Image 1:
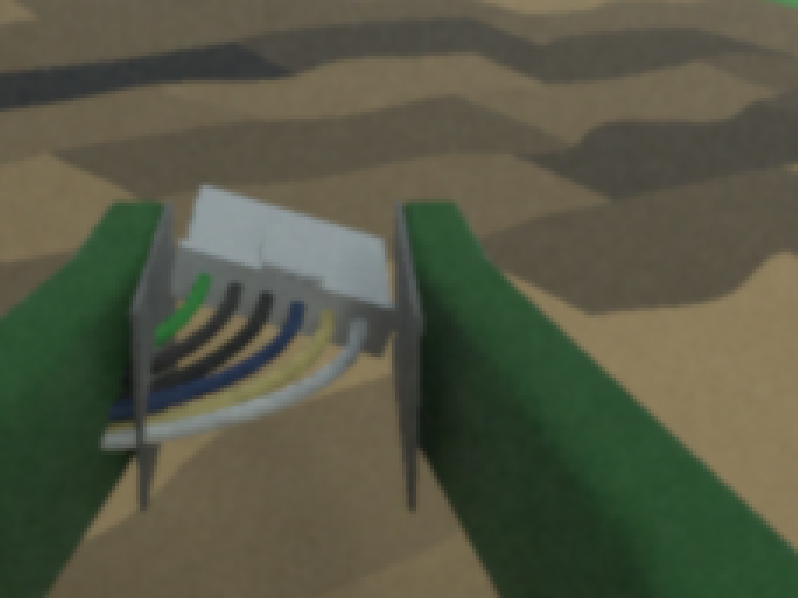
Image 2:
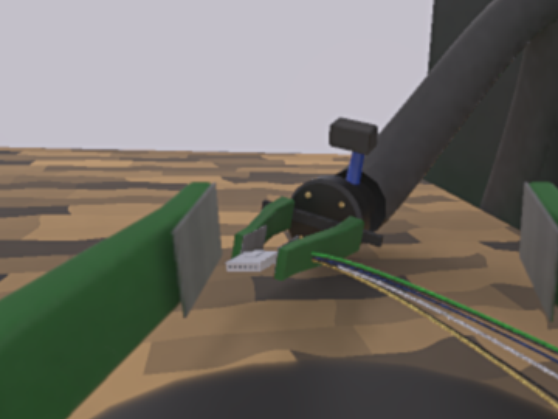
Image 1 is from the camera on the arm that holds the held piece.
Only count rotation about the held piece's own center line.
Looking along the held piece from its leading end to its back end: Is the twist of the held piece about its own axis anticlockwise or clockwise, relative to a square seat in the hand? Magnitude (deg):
anticlockwise, 18°

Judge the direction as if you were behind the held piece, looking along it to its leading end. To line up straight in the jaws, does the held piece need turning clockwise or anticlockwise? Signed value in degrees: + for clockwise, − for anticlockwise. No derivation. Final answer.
-18

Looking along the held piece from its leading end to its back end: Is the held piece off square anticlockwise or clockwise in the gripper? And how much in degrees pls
anticlockwise, 18°

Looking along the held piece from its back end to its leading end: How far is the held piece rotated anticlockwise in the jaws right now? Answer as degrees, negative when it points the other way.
-18
